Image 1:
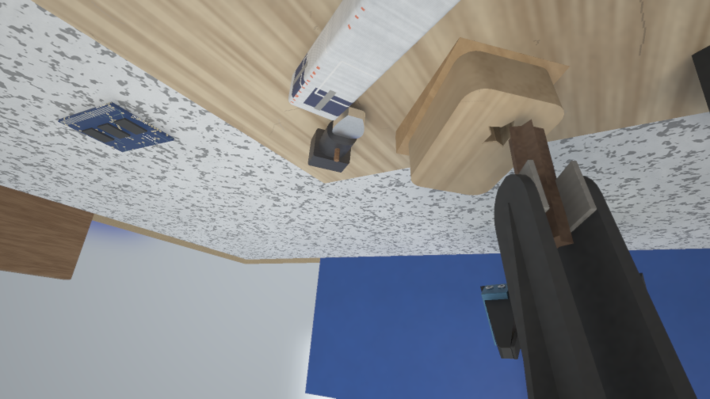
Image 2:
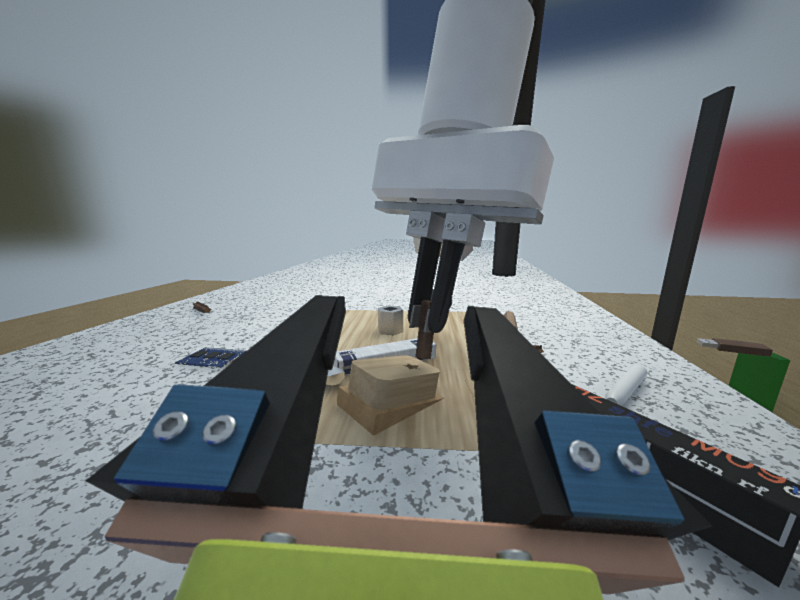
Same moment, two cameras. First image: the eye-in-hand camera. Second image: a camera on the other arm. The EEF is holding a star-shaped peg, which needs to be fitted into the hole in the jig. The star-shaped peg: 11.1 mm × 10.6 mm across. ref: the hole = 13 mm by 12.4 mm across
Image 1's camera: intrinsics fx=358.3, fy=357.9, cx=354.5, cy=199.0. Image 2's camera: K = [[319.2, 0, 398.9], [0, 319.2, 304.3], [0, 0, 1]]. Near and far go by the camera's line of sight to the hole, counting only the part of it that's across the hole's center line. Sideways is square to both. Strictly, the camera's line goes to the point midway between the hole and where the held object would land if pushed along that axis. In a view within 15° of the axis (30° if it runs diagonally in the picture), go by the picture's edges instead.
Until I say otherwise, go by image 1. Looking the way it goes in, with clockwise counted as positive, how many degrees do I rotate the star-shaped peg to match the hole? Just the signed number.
+14

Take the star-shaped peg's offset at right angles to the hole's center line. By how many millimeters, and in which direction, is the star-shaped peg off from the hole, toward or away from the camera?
5.8 mm toward the camera

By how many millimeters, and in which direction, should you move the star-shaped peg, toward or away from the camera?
5.8 mm away from the camera

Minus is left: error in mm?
6.7 mm

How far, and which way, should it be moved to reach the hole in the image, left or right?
6.7 mm left

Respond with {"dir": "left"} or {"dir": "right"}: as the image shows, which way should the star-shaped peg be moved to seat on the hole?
{"dir": "left"}

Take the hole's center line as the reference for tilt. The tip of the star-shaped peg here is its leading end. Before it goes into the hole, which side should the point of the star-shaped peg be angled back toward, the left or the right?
It should be angled back toward the left.
